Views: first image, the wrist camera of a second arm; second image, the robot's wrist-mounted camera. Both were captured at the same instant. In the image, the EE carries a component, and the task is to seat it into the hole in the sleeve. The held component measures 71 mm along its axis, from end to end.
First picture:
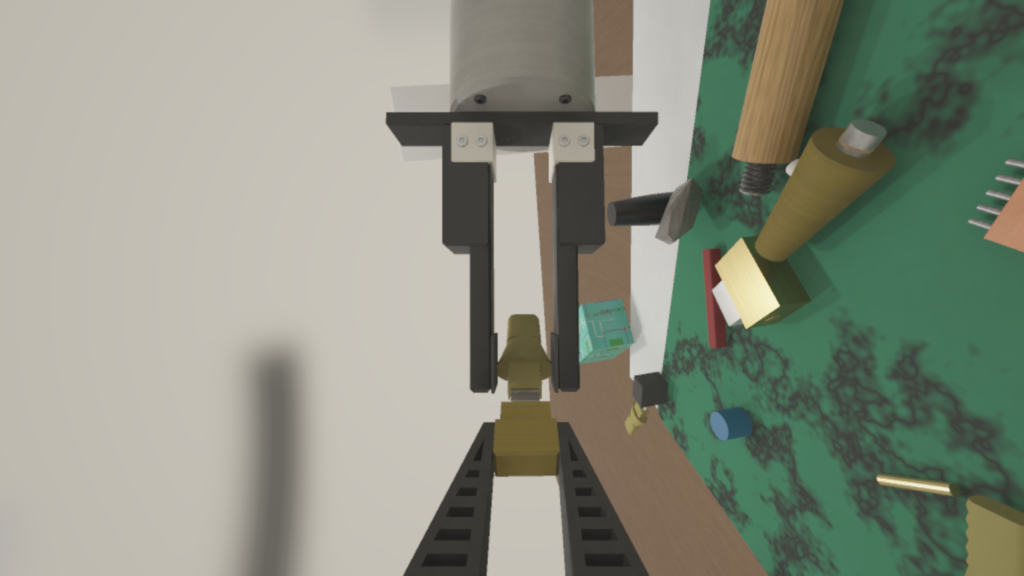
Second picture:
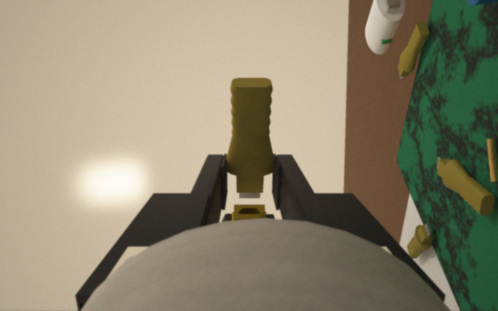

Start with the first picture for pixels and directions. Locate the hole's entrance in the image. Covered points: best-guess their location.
(525, 410)
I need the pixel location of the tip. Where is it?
(525, 403)
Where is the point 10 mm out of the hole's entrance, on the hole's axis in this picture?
(525, 391)
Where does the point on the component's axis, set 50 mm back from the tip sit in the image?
(523, 339)
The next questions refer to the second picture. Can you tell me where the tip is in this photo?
(249, 196)
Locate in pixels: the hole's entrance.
(249, 210)
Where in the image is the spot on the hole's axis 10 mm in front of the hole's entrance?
(249, 200)
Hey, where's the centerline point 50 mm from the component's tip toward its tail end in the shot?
(250, 124)
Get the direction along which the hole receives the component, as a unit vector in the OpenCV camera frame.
[0.00, 0.69, 0.73]
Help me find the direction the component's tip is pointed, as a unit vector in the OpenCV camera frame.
[0.00, 0.75, 0.66]
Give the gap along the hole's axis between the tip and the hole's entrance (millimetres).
8.0 mm
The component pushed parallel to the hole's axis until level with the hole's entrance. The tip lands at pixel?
(249, 204)
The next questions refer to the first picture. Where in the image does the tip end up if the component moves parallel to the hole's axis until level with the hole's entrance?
(525, 418)
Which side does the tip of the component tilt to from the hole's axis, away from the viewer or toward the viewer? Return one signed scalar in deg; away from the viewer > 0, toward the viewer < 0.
-5
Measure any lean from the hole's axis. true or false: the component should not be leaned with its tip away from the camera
false
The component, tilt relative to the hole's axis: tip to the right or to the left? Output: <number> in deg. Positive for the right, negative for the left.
0
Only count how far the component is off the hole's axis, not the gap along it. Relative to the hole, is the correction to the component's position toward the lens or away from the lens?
Toward the lens
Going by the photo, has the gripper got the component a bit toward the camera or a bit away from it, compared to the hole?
A bit away from the camera, 4.6 mm.
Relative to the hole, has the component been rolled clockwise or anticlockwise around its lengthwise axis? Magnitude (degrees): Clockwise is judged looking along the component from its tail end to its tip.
0°
